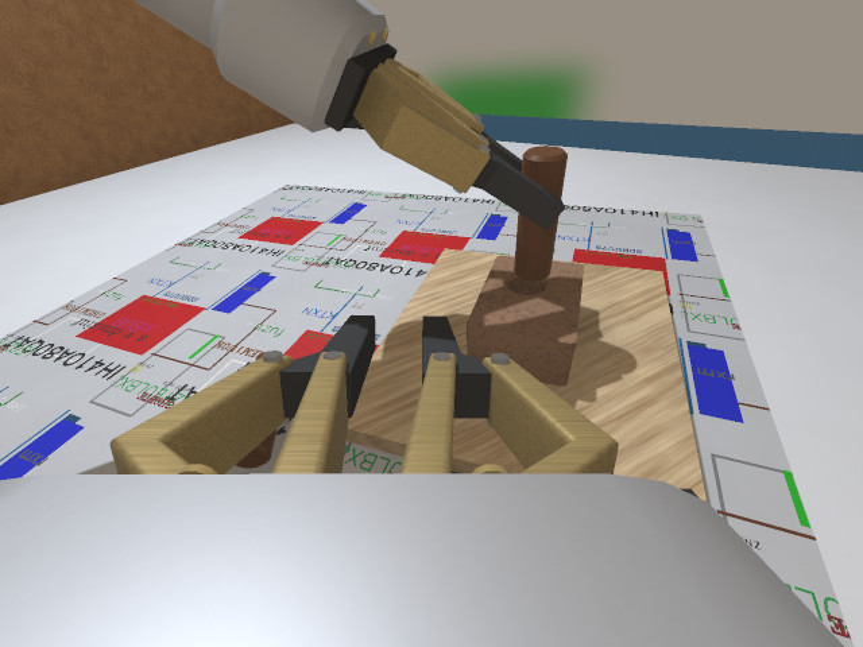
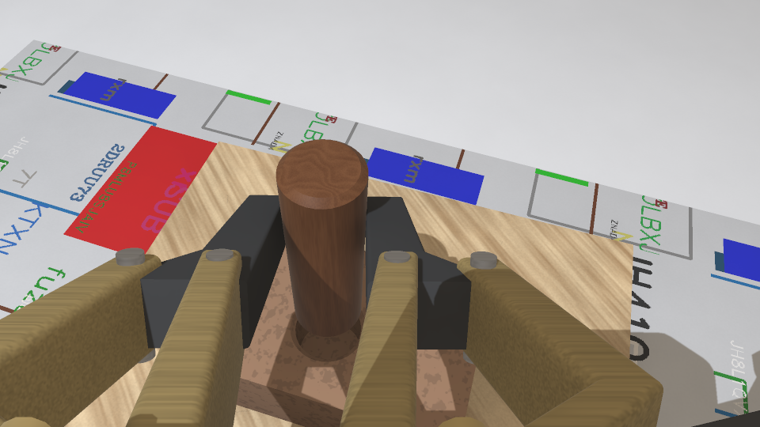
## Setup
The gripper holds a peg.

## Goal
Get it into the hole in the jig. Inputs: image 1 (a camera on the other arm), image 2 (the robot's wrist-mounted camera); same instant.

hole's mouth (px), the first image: (526, 283)
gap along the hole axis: 6.9 mm
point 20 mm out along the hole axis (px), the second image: (325, 295)
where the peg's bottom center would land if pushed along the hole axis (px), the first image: (530, 283)
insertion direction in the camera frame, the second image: [-0.03, 0.60, 0.80]
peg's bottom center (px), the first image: (531, 273)
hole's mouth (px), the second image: (328, 326)

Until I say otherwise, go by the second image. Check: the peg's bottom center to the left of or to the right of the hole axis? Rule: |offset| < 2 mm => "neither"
neither

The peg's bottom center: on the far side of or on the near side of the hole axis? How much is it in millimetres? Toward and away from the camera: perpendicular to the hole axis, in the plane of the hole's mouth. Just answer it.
far side, 2.4 mm
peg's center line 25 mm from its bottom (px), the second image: (326, 265)
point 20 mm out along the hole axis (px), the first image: (529, 252)
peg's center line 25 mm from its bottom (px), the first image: (536, 232)

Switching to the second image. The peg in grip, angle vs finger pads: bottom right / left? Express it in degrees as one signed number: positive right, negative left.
-1
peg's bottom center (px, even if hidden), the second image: (328, 308)

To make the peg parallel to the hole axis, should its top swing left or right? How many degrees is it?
left, 1°
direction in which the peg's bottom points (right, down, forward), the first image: [0.06, 0.77, 0.64]
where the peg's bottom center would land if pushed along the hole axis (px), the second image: (329, 319)

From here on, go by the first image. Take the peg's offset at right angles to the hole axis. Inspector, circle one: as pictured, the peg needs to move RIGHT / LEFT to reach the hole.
Left

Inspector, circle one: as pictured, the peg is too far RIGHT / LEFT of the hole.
Right
